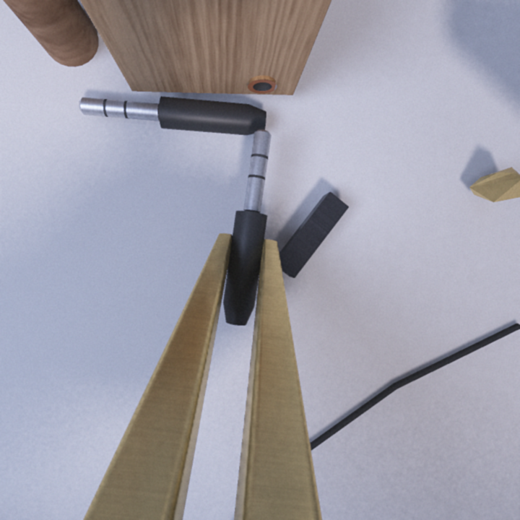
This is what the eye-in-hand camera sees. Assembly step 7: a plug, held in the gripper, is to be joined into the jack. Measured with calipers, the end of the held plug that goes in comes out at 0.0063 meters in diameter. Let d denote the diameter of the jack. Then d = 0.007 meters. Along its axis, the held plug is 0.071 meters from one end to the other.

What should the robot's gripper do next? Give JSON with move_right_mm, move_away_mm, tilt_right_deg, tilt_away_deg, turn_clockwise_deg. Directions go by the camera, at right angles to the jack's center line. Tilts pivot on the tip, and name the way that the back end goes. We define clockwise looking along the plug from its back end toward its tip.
{"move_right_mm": -0.1, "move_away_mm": 1.0, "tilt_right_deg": 9, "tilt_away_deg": 0, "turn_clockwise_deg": 0}

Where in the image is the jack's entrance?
[262, 86]

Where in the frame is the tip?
[263, 131]

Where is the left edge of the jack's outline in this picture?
[252, 87]

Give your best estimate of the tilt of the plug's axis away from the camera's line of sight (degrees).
71°

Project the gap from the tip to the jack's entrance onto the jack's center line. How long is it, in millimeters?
16.8 mm

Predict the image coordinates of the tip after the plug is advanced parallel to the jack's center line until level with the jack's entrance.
[262, 85]

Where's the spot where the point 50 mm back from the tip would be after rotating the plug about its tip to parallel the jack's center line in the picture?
[265, 269]

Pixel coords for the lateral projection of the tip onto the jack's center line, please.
[263, 132]
